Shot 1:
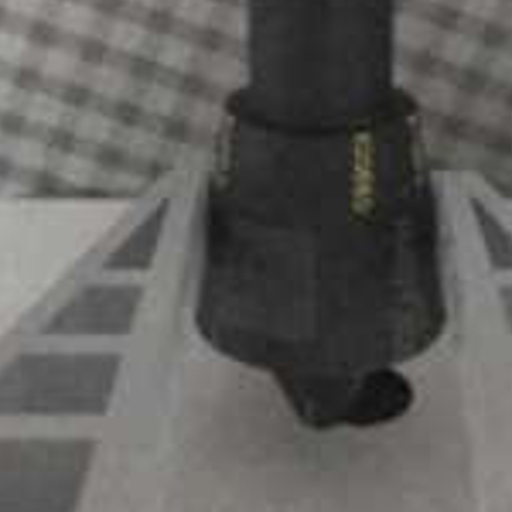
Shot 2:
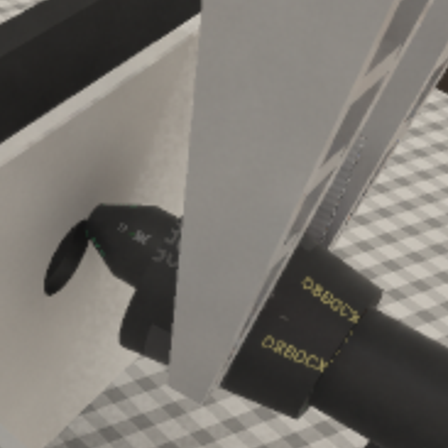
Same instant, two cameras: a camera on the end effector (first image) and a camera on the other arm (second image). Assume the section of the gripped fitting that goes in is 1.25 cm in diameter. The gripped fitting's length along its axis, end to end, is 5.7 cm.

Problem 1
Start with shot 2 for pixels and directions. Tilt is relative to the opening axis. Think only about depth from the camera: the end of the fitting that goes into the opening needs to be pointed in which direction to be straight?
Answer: Away from the camera
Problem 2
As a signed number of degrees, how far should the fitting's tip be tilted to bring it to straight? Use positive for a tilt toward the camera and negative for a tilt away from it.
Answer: -2°
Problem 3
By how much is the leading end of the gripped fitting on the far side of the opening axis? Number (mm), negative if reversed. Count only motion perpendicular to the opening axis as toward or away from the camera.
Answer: 0.6
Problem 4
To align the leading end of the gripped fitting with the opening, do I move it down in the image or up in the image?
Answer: Down
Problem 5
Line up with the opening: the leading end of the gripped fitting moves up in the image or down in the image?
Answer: Down
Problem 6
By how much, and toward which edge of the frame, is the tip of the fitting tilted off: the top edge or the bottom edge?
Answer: 3° toward the top edge
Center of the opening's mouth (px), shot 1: (360, 392)
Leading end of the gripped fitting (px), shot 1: (320, 418)
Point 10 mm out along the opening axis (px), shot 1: (360, 323)
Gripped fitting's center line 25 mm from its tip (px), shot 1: (320, 227)
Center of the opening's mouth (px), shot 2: (67, 257)
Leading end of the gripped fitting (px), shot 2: (93, 217)
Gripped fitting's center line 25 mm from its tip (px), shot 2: (240, 300)
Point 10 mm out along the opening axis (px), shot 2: (124, 287)
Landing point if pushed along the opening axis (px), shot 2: (91, 216)
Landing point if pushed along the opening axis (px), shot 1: (320, 420)
